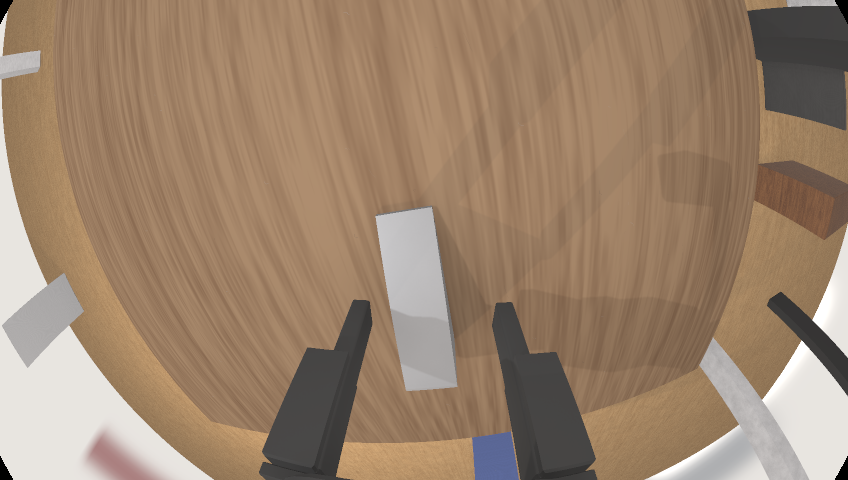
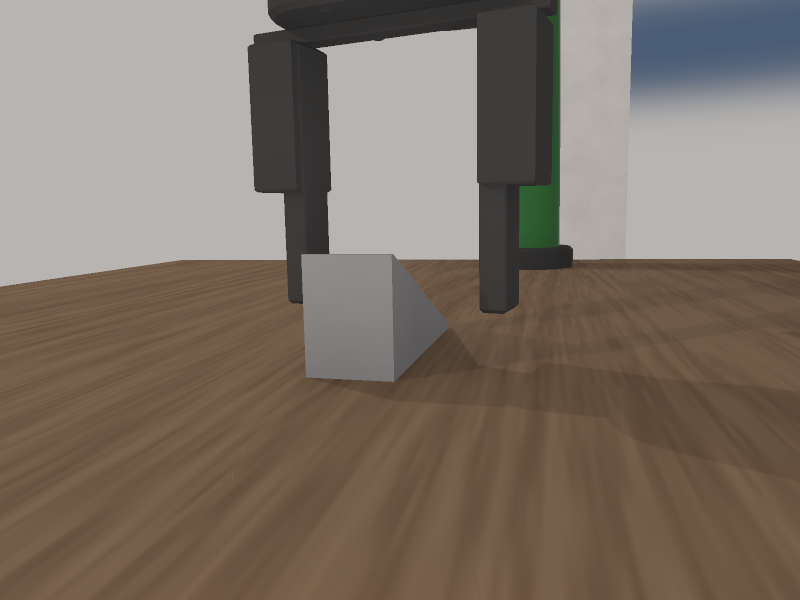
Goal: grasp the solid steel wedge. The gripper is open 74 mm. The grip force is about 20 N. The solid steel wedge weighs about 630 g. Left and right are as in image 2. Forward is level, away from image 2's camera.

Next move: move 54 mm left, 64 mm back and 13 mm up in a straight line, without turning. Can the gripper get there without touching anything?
Yes
